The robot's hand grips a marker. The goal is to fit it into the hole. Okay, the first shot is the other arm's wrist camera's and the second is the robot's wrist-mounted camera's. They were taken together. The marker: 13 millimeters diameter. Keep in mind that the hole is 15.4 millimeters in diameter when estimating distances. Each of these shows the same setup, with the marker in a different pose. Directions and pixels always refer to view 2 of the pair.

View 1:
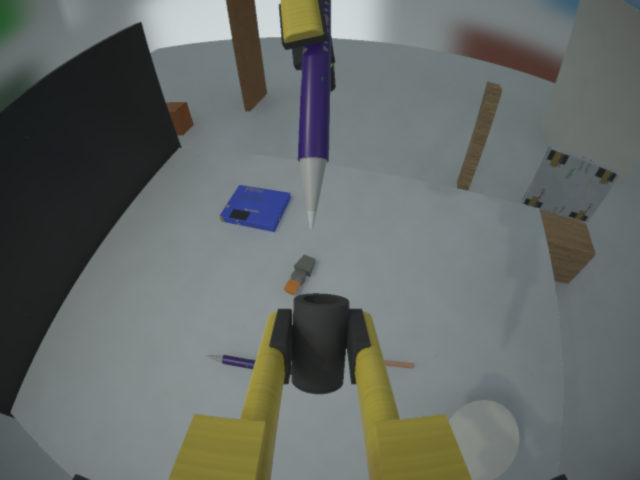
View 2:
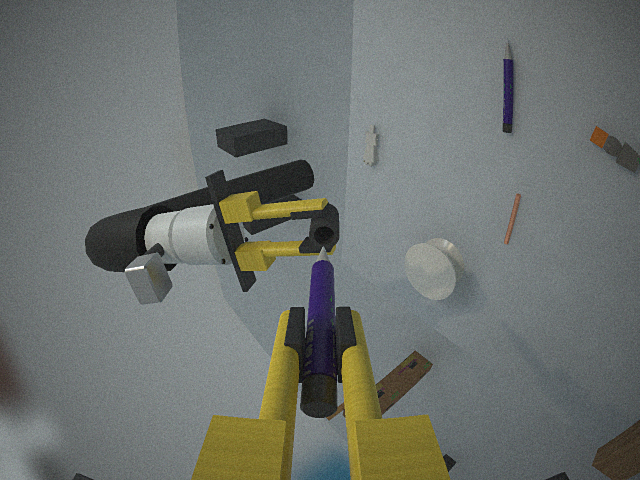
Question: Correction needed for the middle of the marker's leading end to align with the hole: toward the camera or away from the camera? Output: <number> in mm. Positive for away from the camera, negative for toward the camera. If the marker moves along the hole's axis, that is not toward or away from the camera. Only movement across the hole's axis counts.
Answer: 5.8

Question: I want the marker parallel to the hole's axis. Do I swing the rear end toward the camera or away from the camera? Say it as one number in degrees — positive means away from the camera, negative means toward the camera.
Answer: 2
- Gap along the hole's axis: 28.9 mm

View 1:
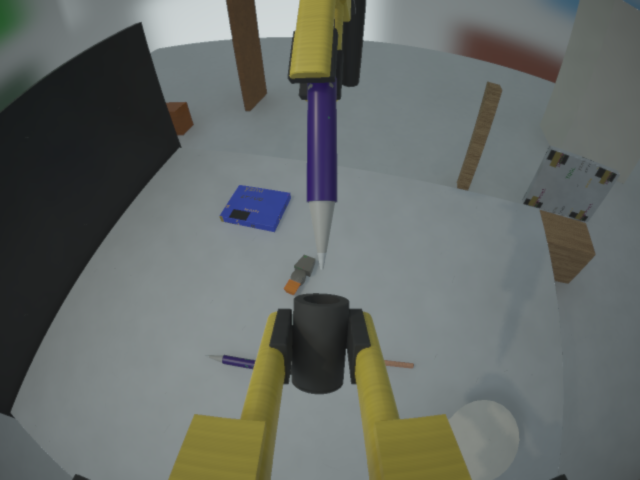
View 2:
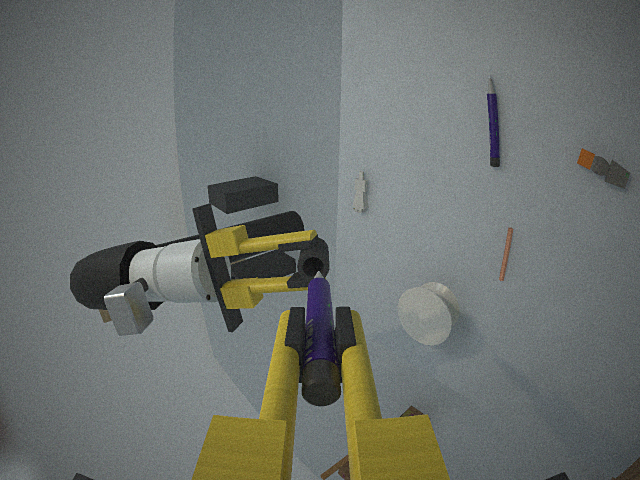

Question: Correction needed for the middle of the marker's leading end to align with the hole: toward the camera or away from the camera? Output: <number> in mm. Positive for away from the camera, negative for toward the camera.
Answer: 1.5

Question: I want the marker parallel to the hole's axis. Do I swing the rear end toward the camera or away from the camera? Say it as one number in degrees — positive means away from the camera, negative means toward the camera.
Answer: 3
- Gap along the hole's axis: 11.9 mm

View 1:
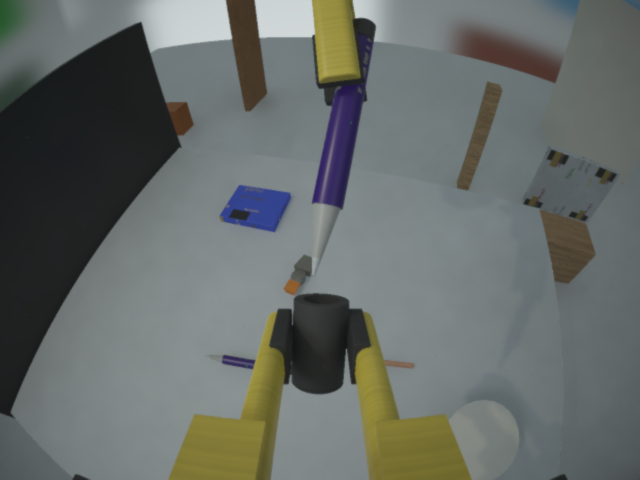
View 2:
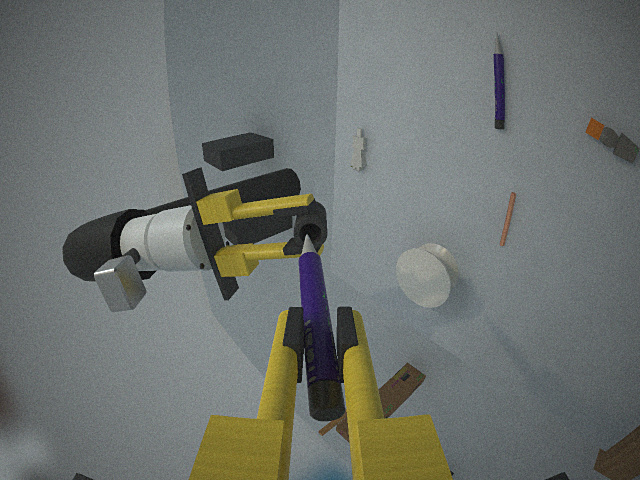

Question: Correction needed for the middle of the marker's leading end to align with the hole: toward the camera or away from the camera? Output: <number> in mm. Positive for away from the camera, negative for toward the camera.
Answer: 3.4

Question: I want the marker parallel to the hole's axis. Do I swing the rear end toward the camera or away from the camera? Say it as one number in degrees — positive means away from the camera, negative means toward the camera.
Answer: -7
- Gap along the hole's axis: 10.4 mm

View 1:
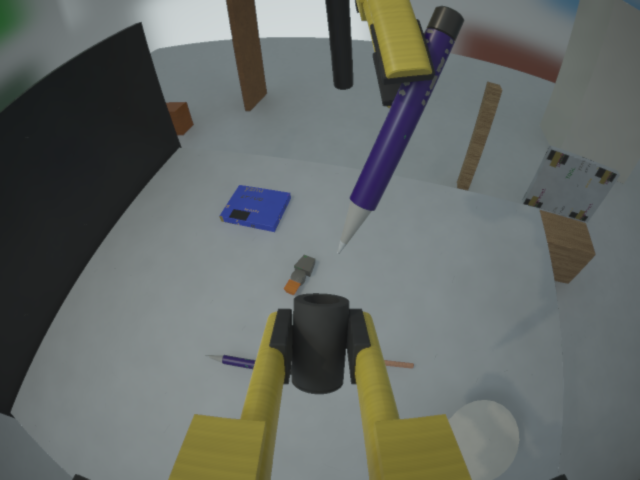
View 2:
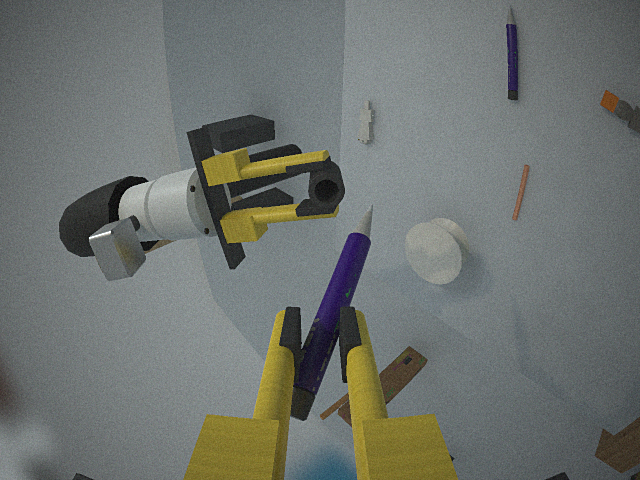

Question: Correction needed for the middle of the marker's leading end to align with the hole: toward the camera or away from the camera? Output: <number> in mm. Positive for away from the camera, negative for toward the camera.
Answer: -9.2

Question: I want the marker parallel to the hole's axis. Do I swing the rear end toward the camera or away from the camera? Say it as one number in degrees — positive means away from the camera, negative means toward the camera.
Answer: -19
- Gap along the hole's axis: 17.2 mm

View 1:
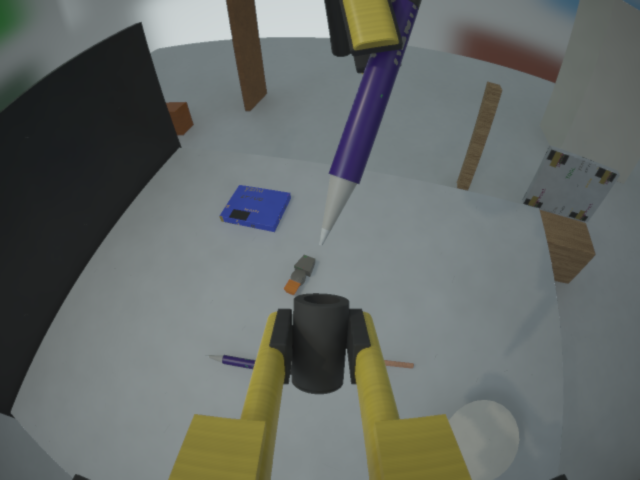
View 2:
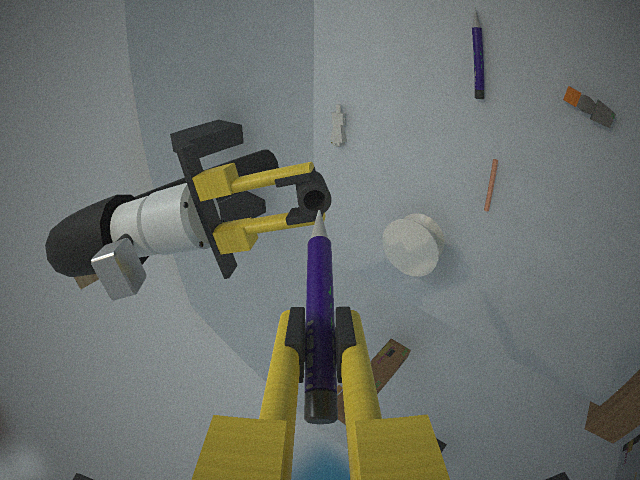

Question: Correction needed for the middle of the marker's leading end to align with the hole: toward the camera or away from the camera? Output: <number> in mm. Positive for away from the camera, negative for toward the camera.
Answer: 1.4

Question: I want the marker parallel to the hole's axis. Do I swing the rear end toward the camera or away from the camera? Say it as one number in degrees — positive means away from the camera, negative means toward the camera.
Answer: -16
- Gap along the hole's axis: 22.4 mm

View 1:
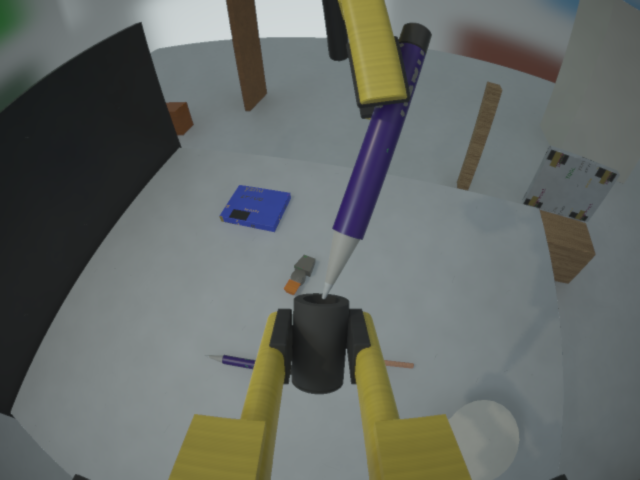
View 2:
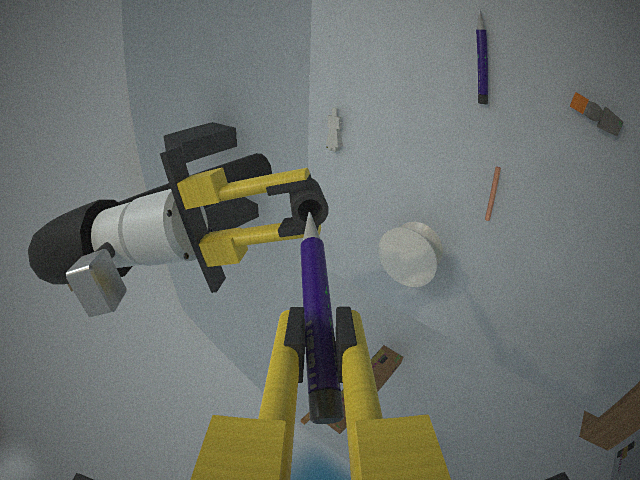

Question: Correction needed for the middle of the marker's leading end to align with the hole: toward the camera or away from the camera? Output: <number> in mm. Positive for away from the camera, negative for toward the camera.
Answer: -0.7

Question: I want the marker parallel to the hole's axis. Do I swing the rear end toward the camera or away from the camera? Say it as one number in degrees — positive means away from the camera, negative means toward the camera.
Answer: -16
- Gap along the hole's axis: 0.7 mm
